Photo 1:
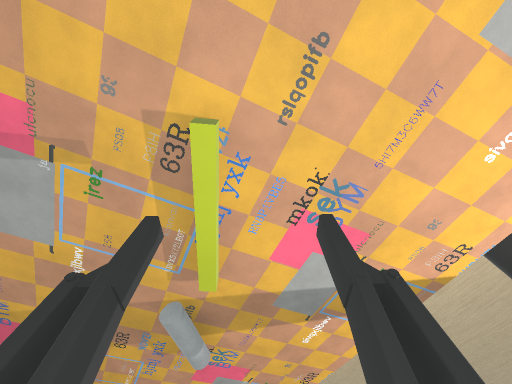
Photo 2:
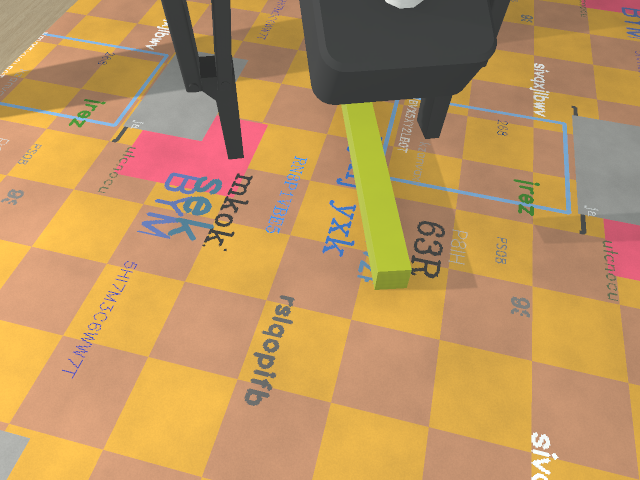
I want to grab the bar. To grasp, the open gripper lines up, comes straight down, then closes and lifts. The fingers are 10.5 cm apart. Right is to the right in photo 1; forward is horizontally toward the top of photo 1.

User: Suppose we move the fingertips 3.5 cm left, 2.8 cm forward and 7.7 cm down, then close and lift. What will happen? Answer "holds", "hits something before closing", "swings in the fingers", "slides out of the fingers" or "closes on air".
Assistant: holds

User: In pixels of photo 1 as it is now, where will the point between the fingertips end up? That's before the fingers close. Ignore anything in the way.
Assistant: (204, 148)

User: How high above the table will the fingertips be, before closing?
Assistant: 1.0 cm

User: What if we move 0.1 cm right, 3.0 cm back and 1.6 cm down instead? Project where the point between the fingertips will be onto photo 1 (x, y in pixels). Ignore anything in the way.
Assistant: (243, 243)

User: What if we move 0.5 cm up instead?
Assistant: (239, 230)

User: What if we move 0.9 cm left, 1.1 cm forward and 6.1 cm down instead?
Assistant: (232, 172)

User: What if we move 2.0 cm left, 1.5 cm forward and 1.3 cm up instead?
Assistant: (204, 218)

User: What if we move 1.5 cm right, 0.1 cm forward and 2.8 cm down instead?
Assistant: (261, 202)

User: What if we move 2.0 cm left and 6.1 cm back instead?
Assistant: (217, 286)

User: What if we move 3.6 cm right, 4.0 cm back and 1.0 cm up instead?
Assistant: (290, 278)

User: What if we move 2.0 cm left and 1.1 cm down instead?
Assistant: (212, 216)
